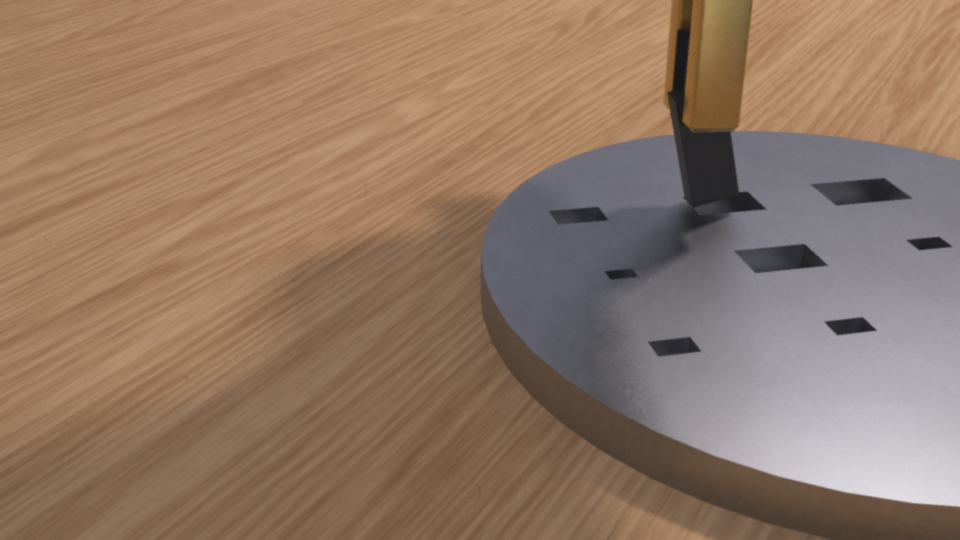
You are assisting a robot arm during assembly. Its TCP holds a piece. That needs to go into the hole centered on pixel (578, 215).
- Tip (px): [711, 195]
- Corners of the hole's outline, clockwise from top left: [548, 210], [598, 206], [608, 220], [557, 224]
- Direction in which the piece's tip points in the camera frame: [0.24, 0.84, 0.48]
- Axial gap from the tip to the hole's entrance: 3 mm
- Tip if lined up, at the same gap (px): [579, 204]
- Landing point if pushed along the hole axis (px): [710, 206]

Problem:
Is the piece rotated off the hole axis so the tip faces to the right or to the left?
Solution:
Right

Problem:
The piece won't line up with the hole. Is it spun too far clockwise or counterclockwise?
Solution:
It's spun 6° too far clockwise.

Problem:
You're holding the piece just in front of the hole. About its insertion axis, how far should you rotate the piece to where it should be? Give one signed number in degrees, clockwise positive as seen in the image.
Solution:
-6°

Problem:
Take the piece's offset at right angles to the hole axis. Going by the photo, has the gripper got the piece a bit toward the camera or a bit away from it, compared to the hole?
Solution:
A bit away from the camera, 13 mm.

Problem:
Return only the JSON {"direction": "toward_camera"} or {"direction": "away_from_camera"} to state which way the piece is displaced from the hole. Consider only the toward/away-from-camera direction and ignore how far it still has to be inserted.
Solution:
{"direction": "away_from_camera"}

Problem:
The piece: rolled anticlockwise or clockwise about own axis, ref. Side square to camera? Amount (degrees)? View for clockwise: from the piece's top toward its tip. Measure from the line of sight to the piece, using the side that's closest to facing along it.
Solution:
Anticlockwise, 14°

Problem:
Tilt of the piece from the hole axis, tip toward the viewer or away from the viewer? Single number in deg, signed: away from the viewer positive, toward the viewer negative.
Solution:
4

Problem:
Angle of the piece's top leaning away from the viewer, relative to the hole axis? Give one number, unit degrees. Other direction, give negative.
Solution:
-4
